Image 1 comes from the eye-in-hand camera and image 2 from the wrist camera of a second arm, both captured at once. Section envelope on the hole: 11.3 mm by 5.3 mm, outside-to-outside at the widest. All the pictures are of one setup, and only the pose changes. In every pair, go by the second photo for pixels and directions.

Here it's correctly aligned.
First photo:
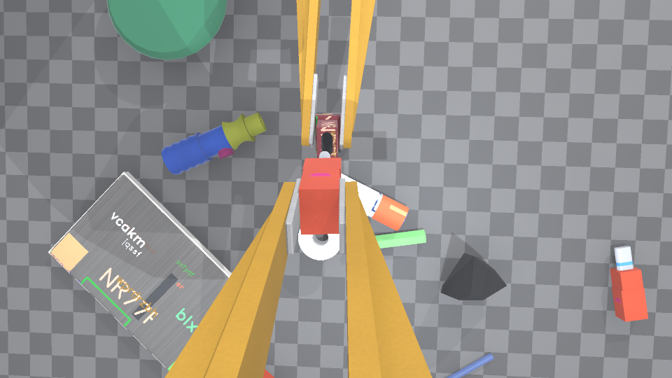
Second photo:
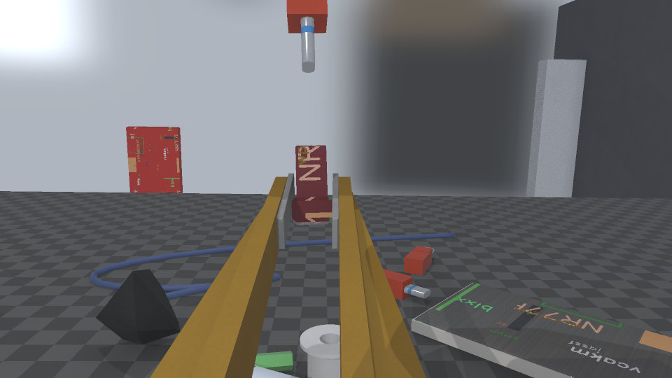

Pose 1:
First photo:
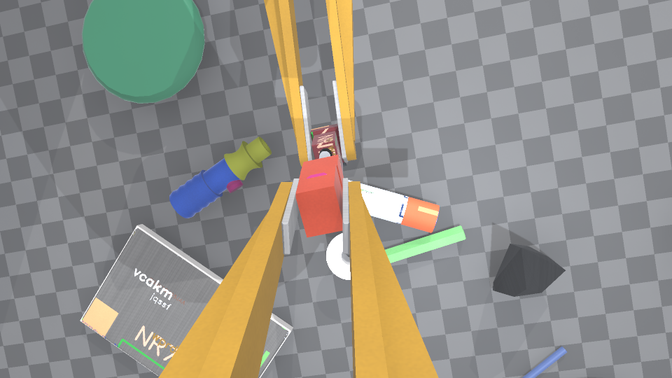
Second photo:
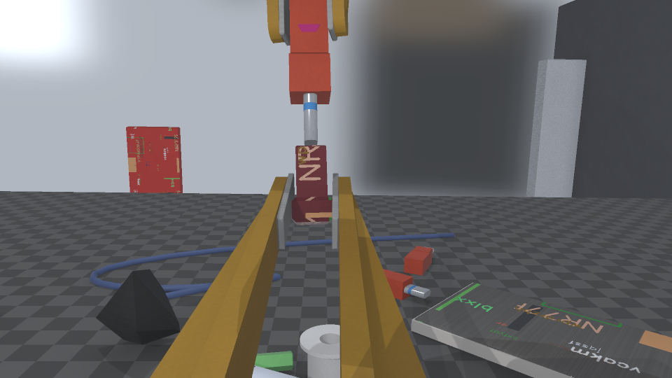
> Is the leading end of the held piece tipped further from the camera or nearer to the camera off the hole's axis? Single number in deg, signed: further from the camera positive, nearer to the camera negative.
0.0
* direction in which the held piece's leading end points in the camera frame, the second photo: [0.03, 0.99, -0.13]
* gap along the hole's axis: 2.3 mm

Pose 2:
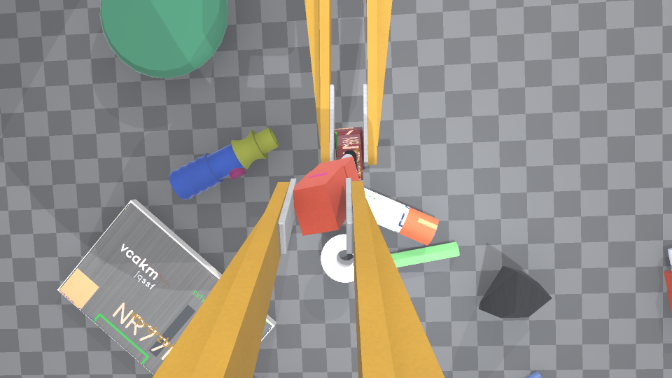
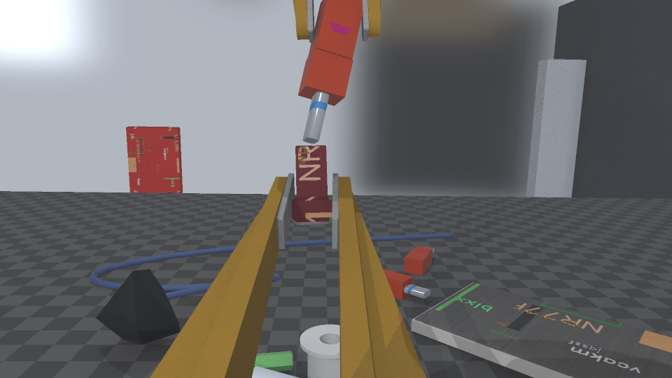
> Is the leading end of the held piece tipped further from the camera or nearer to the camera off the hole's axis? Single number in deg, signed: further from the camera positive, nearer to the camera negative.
2.3
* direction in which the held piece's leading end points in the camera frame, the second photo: [-0.21, 0.97, -0.09]
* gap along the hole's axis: 3.2 mm

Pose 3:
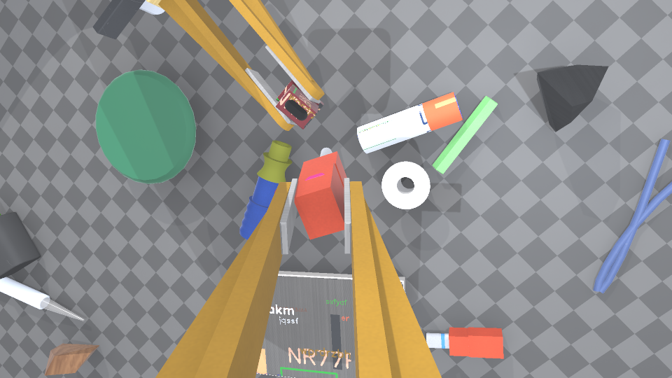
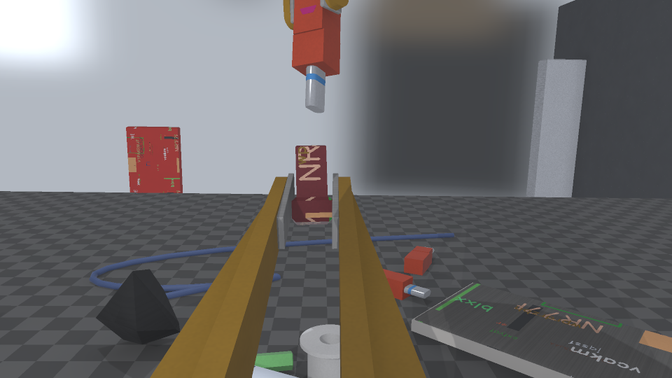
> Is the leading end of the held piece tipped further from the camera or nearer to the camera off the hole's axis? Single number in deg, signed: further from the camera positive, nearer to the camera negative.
-0.5
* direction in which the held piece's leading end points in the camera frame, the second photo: [-0.02, 0.99, -0.14]
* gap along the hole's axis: 20.3 mm

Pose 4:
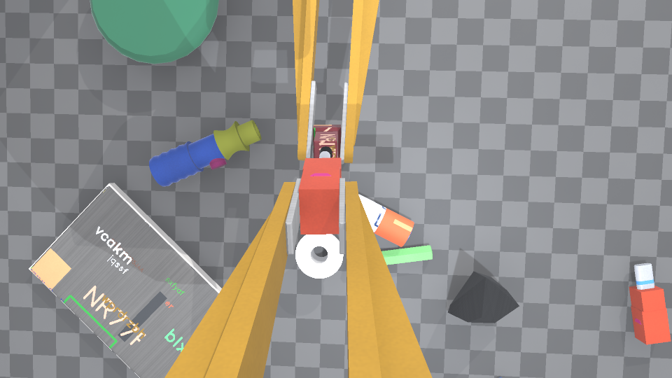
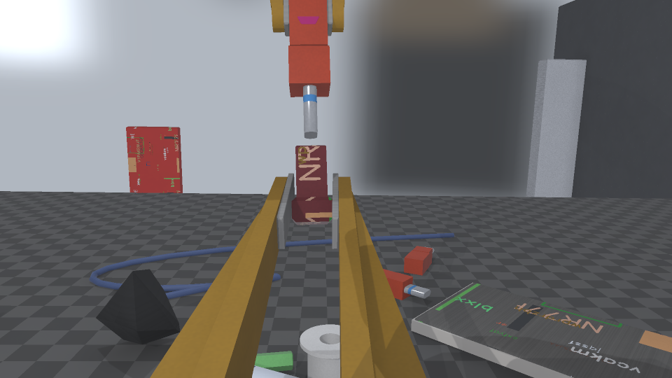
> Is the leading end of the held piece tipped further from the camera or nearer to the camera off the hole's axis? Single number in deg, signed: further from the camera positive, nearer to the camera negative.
0.0
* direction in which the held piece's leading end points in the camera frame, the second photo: [0.03, 0.99, -0.12]
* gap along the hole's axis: 5.0 mm
